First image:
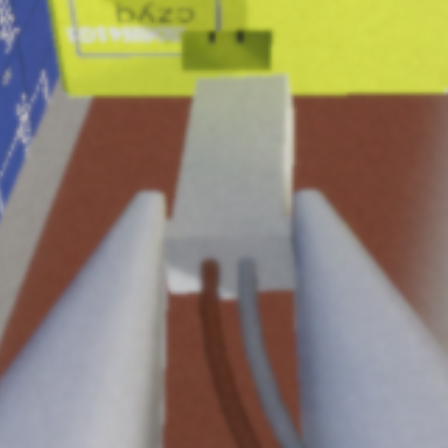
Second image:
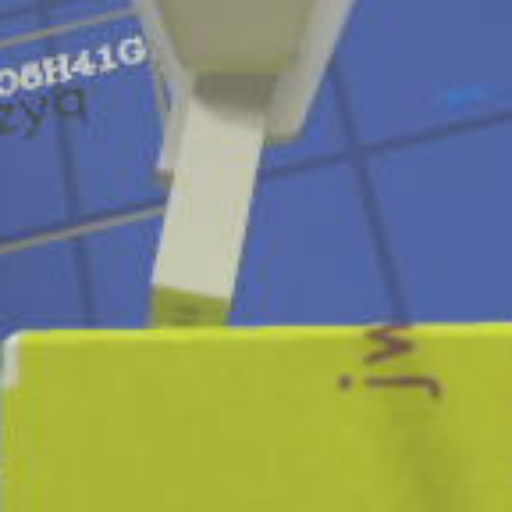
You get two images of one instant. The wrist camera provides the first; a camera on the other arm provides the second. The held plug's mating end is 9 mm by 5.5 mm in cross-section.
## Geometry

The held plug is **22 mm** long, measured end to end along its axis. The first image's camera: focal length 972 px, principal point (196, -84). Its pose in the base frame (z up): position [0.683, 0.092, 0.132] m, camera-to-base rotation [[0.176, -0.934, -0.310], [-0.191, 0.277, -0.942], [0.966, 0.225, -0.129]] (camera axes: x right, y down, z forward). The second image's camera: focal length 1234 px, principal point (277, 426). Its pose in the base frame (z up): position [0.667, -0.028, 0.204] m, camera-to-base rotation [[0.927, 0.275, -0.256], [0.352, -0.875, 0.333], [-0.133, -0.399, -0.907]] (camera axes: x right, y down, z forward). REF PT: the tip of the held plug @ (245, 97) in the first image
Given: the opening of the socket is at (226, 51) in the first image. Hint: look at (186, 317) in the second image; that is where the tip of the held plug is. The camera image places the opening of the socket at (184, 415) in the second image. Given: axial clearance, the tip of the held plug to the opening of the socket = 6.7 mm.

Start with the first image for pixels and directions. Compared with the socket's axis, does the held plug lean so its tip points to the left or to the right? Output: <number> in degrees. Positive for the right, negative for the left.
5.0
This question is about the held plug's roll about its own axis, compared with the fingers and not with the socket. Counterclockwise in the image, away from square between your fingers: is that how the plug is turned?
Yes
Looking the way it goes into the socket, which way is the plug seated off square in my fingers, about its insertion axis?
Counterclockwise
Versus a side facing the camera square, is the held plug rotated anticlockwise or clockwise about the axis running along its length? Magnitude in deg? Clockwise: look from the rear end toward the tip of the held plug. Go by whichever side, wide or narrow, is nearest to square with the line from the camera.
anticlockwise, 11.5°
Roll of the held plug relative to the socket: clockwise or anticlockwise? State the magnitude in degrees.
anticlockwise, 7.2°
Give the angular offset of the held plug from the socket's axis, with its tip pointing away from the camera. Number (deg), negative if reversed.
10.9
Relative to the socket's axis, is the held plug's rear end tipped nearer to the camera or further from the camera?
nearer
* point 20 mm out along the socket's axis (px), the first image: (229, 213)
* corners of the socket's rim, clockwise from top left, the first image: (179, 30), (272, 29), (271, 70), (181, 71)
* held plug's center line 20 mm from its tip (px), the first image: (230, 249)
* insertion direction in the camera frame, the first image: [0.01, -0.62, 0.79]
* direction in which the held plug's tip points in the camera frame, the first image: [0.11, -0.46, 0.88]
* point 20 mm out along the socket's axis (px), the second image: (183, 149)
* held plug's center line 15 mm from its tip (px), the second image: (225, 129)
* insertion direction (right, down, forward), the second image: [0.02, 0.98, -0.18]
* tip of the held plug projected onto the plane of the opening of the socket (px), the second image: (186, 410)
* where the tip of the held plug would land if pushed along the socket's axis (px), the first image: (243, 48)
